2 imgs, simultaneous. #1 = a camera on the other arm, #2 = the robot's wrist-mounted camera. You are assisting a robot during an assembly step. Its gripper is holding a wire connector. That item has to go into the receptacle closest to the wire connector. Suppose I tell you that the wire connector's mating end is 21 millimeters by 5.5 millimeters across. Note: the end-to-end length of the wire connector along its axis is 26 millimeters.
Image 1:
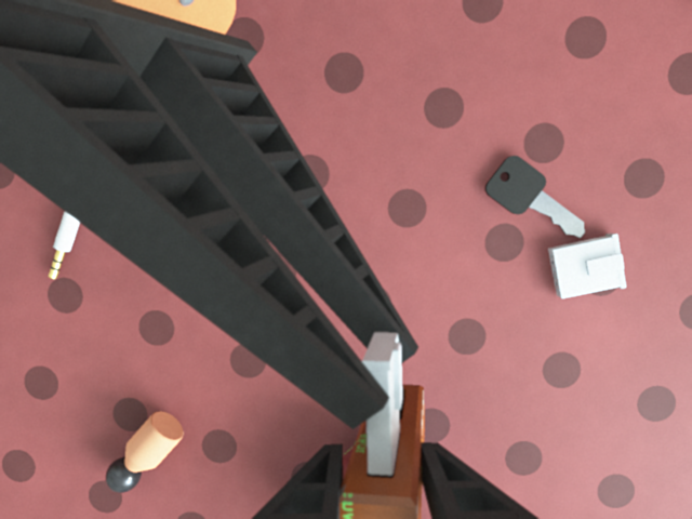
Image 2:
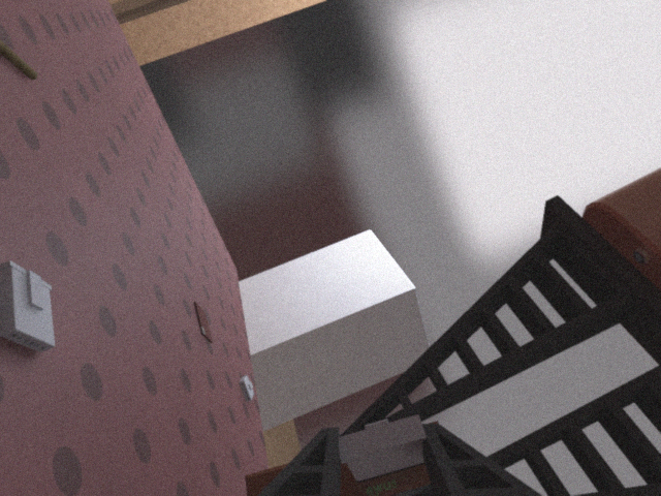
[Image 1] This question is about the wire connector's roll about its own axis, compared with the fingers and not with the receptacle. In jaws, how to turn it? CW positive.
+11°
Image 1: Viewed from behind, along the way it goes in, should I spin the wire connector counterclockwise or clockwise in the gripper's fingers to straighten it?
clockwise
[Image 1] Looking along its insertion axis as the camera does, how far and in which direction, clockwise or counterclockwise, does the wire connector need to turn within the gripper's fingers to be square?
It needs to turn 11° clockwise in the fingers.
